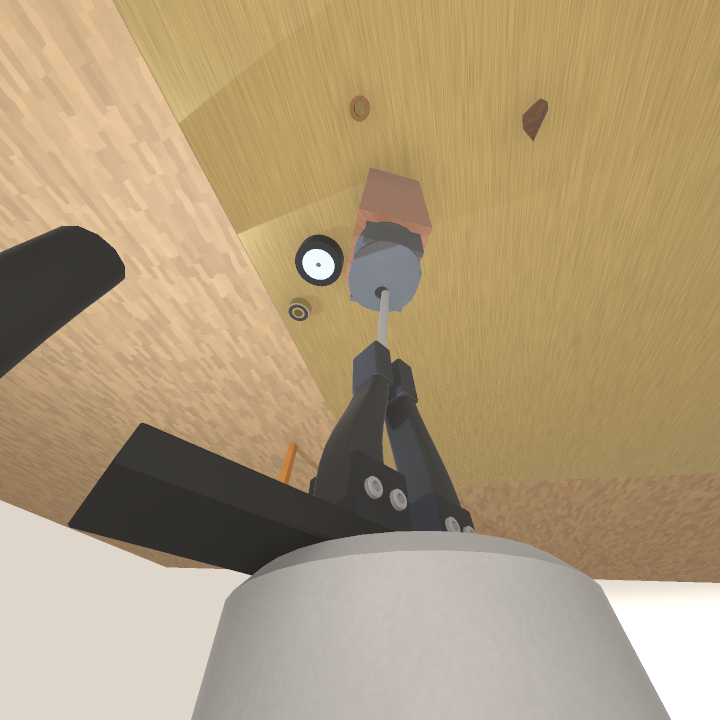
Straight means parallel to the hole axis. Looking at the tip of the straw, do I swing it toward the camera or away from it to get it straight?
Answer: Away
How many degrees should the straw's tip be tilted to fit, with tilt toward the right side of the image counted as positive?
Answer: -2°
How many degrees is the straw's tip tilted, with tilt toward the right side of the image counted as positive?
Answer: 2°
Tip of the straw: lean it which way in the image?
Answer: Left
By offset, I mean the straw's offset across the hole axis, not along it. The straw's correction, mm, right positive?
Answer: -2.2 mm
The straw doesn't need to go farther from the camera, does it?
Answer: Yes, it does.
